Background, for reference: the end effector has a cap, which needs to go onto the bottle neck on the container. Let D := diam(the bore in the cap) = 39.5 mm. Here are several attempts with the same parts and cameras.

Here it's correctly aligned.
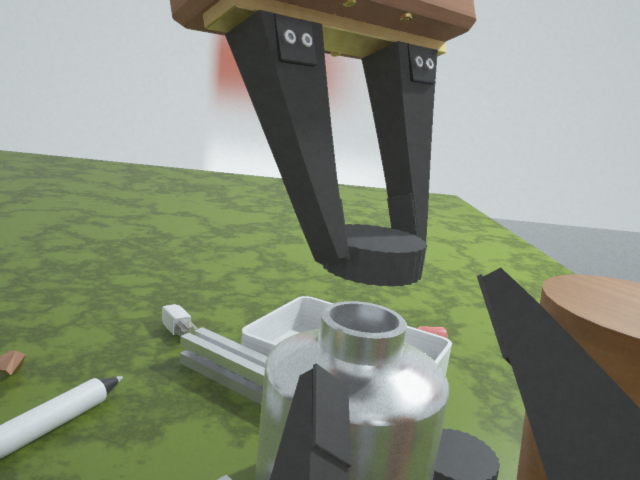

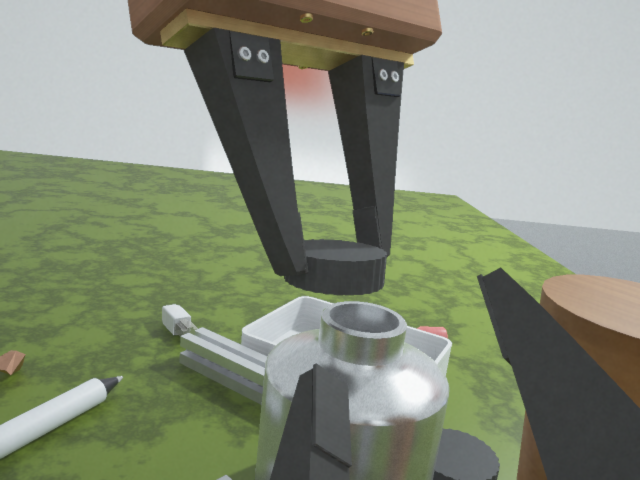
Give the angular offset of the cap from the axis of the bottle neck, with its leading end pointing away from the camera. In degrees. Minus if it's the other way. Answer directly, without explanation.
-4
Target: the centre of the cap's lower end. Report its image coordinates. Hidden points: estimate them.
[333, 280]
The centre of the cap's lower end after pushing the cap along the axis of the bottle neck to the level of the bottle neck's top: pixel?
[329, 313]

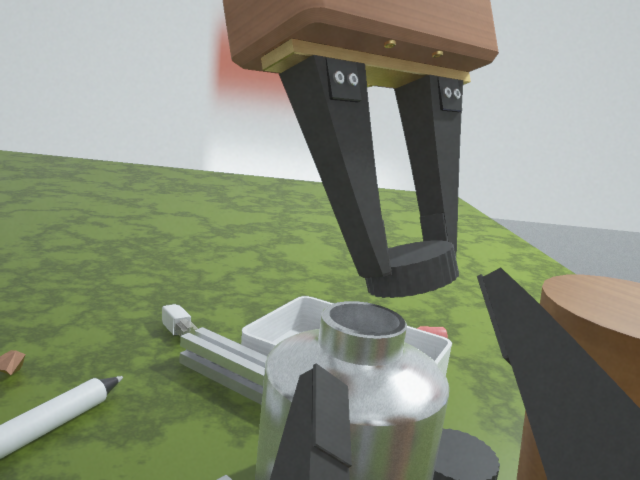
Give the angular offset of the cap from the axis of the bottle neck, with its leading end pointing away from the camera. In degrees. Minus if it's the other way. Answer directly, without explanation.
-2
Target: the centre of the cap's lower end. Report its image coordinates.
[412, 281]
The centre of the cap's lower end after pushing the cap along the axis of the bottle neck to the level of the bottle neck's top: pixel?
[408, 305]

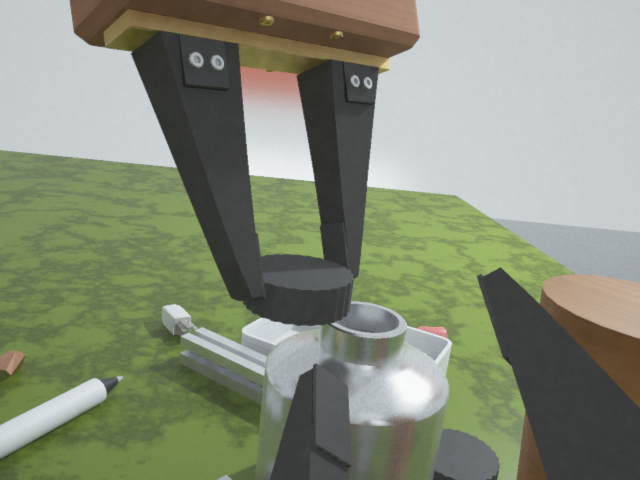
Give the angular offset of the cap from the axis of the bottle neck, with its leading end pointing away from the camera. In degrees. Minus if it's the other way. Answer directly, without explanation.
0
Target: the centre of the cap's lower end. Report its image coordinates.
[296, 303]
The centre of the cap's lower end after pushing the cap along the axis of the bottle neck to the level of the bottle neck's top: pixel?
[293, 326]

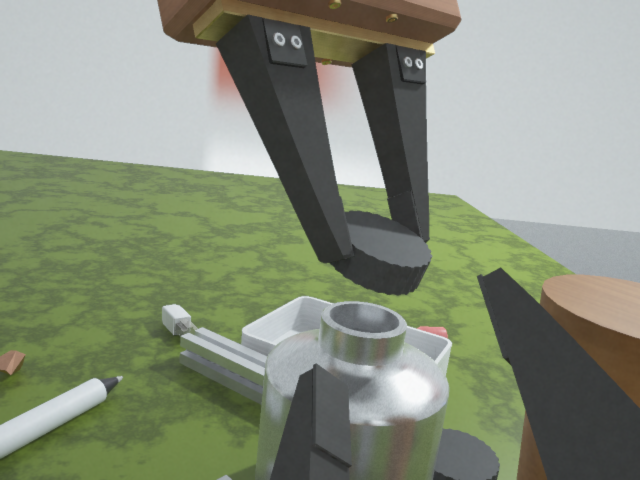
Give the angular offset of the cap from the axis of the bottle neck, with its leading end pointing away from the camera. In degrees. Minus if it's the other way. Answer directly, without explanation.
+11
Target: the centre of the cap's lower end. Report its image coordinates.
[371, 264]
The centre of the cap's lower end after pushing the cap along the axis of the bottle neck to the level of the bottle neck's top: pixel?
[364, 317]

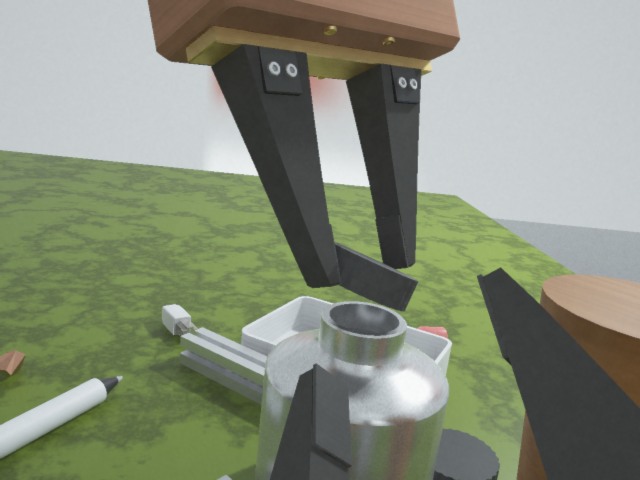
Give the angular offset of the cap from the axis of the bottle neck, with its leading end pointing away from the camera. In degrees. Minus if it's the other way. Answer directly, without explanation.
-15
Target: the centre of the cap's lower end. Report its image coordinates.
[358, 289]
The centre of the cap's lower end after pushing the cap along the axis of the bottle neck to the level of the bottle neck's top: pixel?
[354, 317]

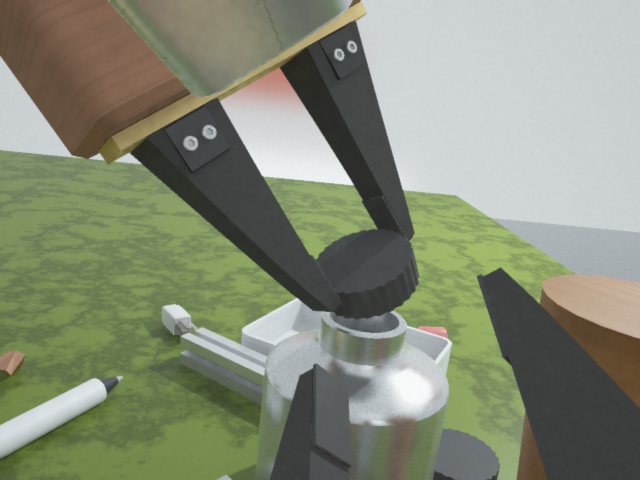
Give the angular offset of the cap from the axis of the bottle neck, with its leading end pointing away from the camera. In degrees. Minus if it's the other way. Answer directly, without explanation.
+21
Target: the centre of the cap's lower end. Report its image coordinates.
[369, 284]
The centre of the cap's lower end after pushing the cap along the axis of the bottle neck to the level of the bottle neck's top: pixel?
[364, 317]

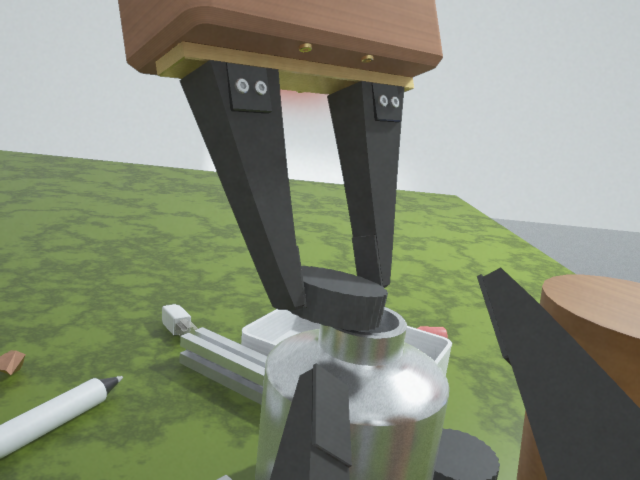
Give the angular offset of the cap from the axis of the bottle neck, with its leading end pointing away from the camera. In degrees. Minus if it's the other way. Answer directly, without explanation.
-8
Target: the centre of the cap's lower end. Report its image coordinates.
[330, 311]
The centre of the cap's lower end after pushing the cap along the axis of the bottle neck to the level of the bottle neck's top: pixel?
[329, 321]
